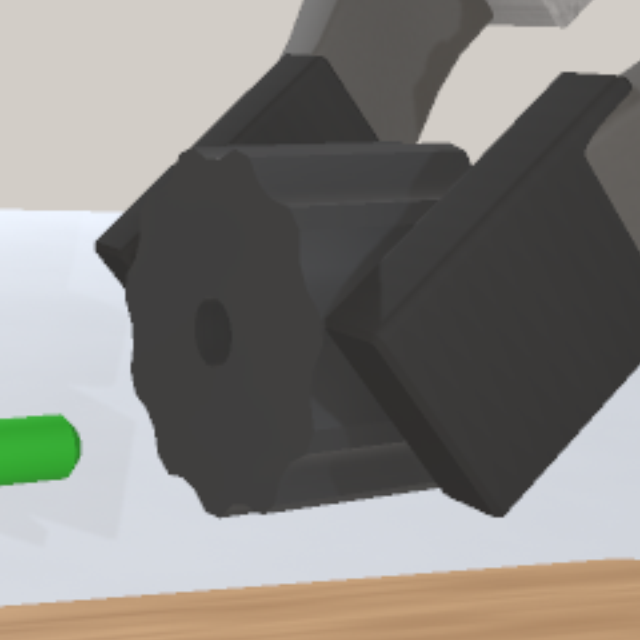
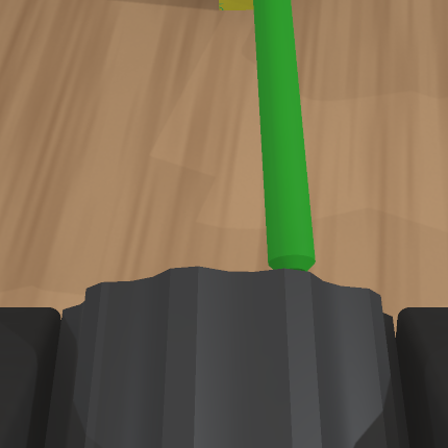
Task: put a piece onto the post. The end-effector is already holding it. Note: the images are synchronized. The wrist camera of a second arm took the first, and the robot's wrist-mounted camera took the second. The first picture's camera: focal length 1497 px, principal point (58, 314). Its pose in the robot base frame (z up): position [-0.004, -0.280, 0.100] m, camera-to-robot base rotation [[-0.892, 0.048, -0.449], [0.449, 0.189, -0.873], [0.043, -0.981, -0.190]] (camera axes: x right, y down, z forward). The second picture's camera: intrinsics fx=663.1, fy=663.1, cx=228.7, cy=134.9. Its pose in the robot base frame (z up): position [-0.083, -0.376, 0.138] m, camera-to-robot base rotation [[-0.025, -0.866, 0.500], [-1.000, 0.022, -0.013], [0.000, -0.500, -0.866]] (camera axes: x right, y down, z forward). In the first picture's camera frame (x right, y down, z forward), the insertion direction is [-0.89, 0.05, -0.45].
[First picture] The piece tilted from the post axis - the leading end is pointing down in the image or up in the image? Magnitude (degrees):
1° down

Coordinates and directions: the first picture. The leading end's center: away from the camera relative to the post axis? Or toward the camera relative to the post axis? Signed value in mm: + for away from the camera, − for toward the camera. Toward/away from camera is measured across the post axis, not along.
-10.0

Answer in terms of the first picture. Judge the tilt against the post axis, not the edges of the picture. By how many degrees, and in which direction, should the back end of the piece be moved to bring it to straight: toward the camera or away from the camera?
2°, away from the camera

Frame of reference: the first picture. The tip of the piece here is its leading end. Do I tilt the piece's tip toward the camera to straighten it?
Yes.

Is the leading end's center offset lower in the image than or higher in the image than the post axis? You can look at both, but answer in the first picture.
Higher

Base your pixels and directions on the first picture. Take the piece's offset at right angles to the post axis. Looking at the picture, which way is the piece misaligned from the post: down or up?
Up
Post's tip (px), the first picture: (72, 445)
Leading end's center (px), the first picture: (212, 332)
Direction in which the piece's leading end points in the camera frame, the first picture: [-0.90, 0.07, -0.42]
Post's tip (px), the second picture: (292, 272)
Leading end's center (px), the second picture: (227, 323)
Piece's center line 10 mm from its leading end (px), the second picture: (227, 442)
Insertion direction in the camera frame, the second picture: [-0.03, -0.87, 0.50]
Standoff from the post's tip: 8.1 mm
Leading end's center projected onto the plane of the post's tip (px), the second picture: (225, 240)
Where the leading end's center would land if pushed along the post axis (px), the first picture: (123, 338)
